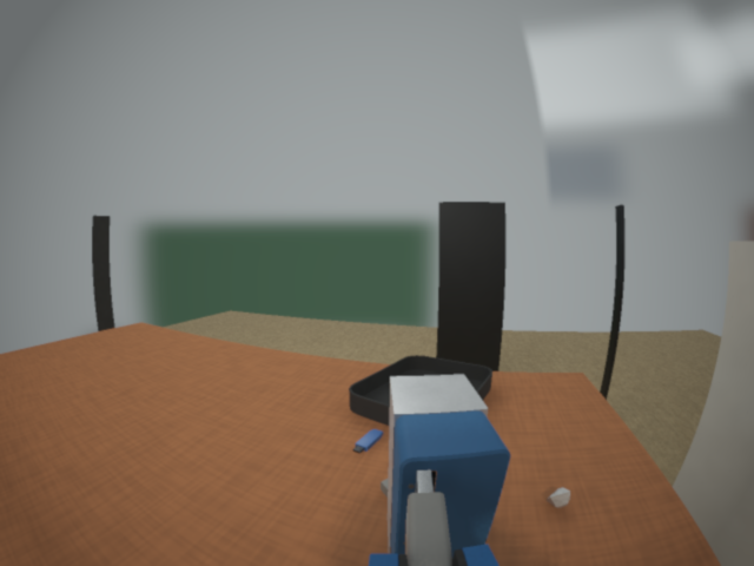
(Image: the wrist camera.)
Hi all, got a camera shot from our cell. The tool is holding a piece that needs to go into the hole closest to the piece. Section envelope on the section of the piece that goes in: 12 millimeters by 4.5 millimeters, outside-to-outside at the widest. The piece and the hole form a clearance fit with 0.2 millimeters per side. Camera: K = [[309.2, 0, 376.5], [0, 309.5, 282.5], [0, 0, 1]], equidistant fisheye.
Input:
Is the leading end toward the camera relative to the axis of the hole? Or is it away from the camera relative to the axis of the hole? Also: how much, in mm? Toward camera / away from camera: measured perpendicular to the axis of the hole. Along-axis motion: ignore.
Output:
Toward, 4.0 mm

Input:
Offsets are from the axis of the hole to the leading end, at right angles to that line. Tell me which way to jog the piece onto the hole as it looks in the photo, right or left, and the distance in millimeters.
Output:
Right, 1.3 millimeters

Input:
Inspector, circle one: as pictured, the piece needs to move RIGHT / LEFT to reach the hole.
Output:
Right

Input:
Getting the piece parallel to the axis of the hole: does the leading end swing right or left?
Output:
Left

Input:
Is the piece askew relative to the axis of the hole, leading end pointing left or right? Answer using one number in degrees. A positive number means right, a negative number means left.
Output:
5

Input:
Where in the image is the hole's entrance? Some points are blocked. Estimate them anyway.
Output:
(427, 485)

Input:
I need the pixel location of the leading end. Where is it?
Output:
(422, 483)

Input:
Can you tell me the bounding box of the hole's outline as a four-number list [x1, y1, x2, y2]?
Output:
[418, 471, 436, 498]

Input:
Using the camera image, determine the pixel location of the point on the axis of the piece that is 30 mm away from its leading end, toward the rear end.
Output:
(426, 559)

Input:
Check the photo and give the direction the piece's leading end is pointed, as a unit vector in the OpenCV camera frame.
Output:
[0.08, -0.13, 0.99]

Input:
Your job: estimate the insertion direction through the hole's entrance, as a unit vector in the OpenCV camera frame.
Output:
[0.00, -0.09, 1.00]

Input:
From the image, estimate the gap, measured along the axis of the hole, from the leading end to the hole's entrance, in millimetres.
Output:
2.7 mm

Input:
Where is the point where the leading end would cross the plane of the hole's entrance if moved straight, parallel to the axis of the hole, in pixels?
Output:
(421, 477)
